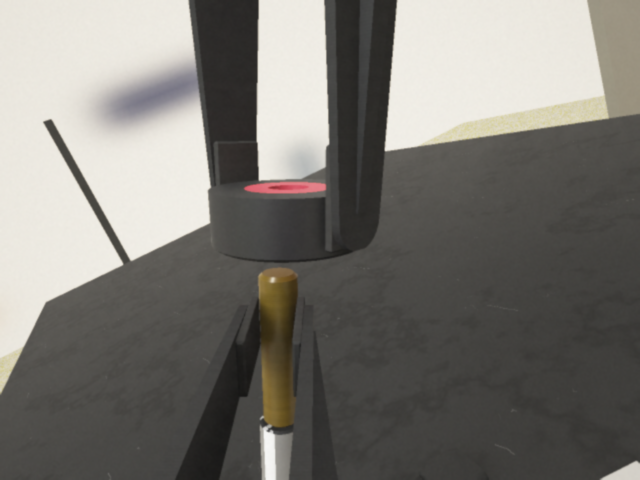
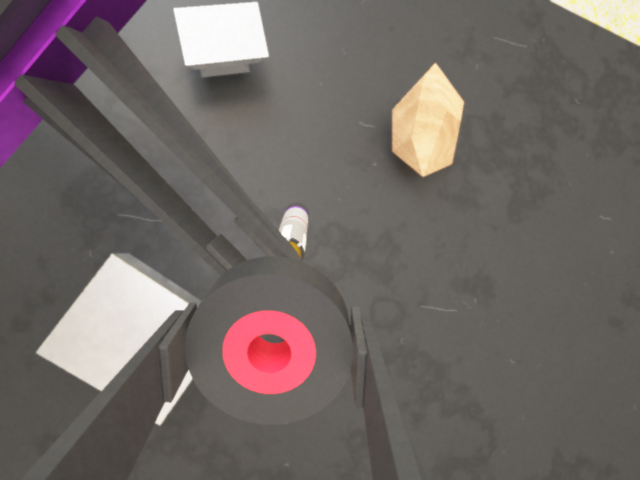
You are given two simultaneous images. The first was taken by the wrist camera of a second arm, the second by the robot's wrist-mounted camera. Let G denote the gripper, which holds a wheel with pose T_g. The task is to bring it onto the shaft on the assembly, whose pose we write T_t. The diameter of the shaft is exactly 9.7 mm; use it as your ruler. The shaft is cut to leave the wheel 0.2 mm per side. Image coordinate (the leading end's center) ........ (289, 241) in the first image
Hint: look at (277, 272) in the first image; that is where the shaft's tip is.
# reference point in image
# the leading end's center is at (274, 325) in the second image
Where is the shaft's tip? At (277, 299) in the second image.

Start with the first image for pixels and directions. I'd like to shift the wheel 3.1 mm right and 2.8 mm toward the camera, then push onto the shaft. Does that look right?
Not yet. That move goes the wrong way. Shift the wheel 3.1 mm left and 2.8 mm toward the camera. Then guide it straight on.
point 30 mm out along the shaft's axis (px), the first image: (274, 148)
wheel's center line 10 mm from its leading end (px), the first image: (288, 202)
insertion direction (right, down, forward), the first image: [0.00, 0.97, 0.24]
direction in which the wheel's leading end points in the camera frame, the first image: [0.01, 0.97, 0.24]
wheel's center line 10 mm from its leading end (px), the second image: (270, 345)
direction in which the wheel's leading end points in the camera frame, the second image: [-0.01, -0.27, 0.96]
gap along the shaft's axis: 7.1 mm
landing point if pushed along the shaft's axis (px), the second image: (277, 313)
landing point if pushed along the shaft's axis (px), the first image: (290, 268)
